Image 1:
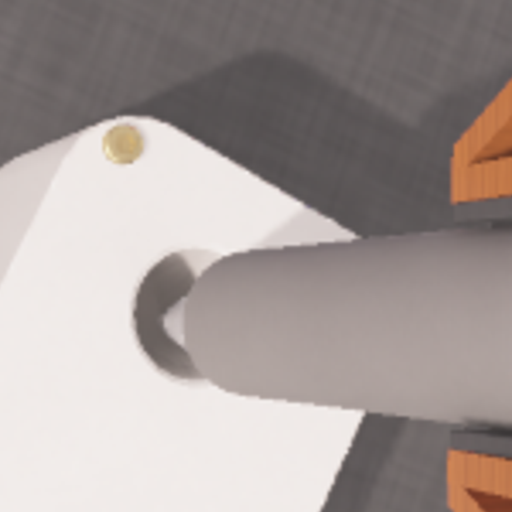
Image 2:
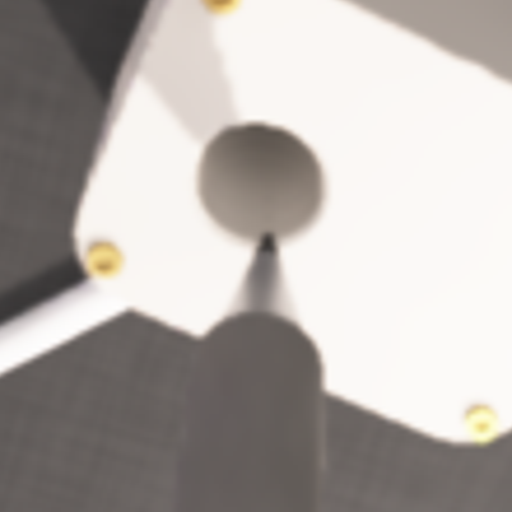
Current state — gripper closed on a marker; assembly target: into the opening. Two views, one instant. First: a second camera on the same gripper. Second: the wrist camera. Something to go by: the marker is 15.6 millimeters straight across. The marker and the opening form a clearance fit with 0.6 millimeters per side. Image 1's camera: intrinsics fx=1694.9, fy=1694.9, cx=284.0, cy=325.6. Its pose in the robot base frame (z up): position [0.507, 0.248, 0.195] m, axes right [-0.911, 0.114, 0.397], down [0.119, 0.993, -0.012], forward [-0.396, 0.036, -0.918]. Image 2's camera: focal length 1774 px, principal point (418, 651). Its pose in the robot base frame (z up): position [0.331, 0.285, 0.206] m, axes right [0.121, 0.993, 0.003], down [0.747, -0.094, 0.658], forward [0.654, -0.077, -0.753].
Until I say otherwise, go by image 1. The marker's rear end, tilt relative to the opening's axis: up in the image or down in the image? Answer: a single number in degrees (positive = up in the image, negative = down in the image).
-1.0
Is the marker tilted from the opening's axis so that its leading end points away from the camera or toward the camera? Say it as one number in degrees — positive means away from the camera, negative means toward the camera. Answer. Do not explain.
1.2
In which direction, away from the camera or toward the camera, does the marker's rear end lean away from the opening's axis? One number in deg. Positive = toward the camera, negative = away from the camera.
1.2
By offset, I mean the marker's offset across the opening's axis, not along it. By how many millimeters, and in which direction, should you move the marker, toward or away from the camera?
5.9 mm away from the camera
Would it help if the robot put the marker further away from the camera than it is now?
Yes
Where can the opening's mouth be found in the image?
(199, 314)
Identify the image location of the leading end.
(162, 322)
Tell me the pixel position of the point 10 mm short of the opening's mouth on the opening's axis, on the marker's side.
(228, 312)
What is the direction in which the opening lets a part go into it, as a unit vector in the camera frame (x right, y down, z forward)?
[-0.40, 0.01, 0.92]
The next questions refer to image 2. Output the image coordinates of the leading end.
(268, 237)
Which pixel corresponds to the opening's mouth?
(259, 186)
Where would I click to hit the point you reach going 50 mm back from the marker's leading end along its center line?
(250, 469)
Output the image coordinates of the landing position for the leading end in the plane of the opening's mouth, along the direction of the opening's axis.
(269, 227)
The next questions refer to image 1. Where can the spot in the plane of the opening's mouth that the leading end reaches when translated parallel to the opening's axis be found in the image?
(155, 322)
